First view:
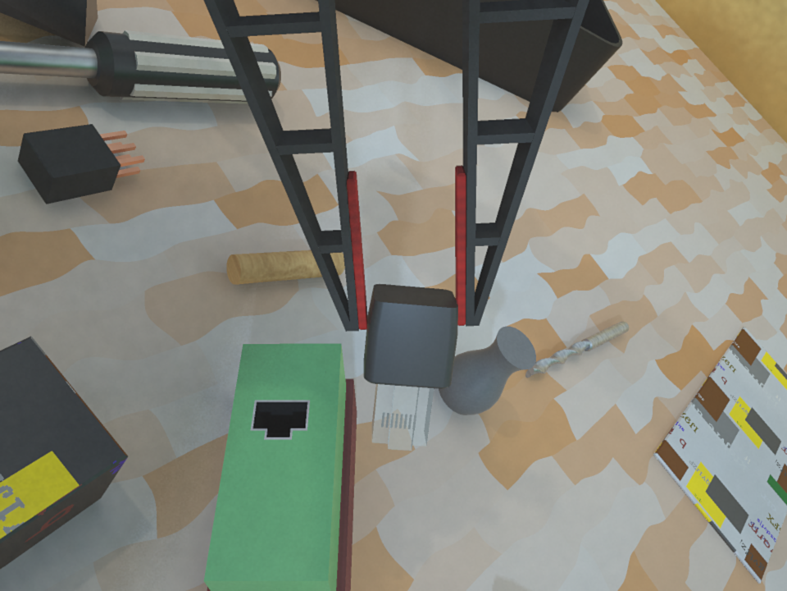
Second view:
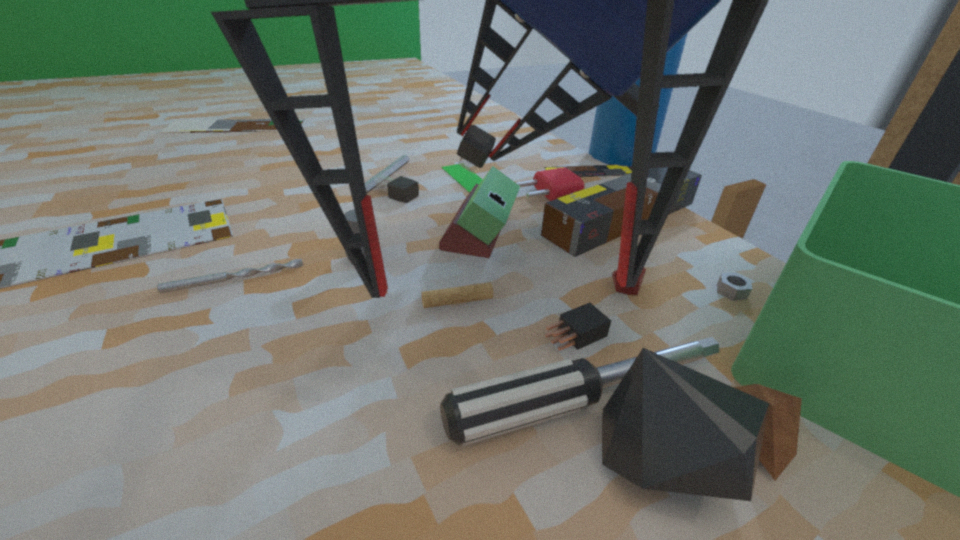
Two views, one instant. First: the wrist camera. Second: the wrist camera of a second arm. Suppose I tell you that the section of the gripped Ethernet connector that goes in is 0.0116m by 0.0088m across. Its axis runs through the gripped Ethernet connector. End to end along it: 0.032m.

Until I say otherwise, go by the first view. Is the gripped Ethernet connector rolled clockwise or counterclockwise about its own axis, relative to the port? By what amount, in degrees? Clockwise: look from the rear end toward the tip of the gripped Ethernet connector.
counterclockwise, 1°
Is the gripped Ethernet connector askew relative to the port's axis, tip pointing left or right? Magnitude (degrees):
left, 12°
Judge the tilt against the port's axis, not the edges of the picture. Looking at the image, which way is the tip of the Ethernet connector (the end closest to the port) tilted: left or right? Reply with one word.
left
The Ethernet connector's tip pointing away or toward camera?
toward
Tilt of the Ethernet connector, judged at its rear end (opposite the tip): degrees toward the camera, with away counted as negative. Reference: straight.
-33°
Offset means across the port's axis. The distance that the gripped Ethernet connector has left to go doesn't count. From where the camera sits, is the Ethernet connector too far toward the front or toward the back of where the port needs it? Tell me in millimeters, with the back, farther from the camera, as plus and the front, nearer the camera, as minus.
-12.1 mm
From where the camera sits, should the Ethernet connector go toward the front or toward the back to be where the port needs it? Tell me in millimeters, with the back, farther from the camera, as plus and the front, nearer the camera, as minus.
+12.1 mm
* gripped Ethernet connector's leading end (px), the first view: (398, 437)
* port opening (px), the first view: (280, 415)
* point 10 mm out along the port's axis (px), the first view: (274, 392)
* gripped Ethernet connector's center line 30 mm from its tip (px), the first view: (413, 305)
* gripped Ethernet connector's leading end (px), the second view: (468, 165)
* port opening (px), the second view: (497, 199)
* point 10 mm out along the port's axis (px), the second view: (505, 188)
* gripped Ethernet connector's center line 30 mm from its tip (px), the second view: (478, 140)
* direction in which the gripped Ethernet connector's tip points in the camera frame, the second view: [-0.23, 0.25, 0.94]
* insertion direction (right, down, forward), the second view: [-0.53, 0.61, 0.58]
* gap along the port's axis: 3.6 mm
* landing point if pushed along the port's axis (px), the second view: (465, 169)
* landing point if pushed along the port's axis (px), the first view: (398, 445)
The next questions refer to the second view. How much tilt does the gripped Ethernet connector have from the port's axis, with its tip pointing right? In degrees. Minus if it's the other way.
4
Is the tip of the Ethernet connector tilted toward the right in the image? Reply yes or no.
yes
